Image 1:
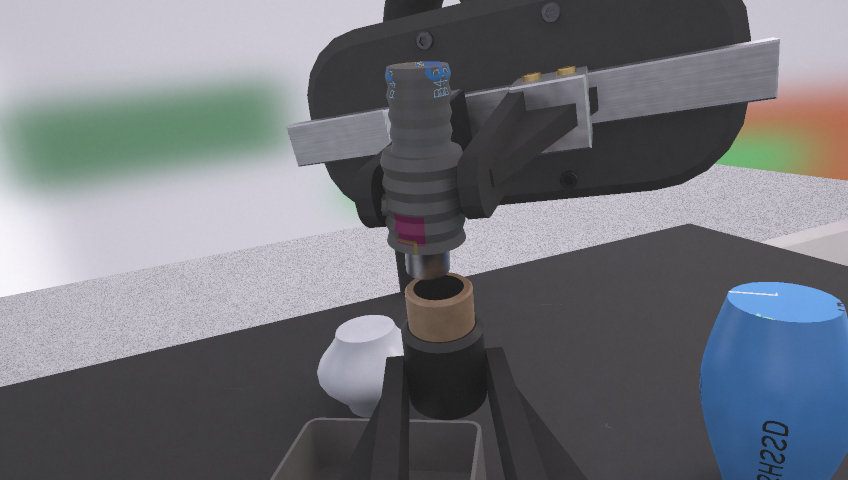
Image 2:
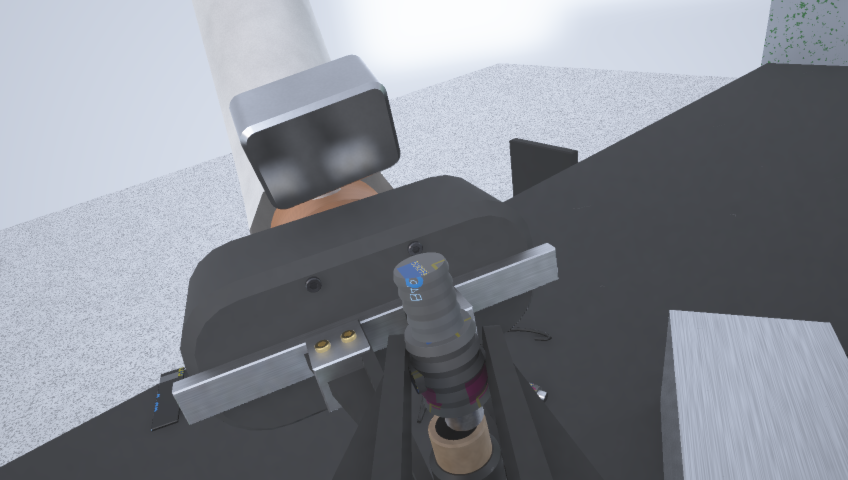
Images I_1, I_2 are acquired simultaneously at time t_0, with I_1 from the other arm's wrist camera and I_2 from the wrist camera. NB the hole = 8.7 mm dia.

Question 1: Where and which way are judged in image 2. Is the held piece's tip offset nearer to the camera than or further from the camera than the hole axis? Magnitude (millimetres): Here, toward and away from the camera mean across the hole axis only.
1.6 mm nearer
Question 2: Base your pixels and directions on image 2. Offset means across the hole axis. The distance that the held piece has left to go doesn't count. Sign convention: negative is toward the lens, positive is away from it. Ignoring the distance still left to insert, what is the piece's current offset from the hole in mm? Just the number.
-1.6
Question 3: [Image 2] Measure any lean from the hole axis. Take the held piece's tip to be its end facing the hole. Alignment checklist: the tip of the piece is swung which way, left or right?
right
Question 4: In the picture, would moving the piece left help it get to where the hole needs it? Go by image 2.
Yes
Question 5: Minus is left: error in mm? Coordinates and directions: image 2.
1.9 mm
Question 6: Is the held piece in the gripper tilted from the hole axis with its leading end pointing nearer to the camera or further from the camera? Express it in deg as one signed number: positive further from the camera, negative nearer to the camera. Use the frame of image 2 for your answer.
0
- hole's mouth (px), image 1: (438, 287)
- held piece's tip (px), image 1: (428, 269)
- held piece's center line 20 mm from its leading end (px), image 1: (422, 157)
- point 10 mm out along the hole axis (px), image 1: (433, 233)
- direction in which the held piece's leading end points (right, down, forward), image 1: [0.05, 0.91, 0.42]
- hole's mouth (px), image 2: (456, 423)
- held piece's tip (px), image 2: (465, 416)
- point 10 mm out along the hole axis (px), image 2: (446, 383)
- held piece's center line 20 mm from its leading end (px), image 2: (439, 332)
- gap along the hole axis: 2.4 mm
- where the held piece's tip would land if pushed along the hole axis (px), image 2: (467, 426)
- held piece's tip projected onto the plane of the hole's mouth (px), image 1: (429, 282)
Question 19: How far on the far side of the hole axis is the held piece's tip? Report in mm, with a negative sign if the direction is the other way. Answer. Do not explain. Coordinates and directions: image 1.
2.0
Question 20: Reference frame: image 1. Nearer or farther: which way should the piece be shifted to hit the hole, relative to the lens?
Nearer
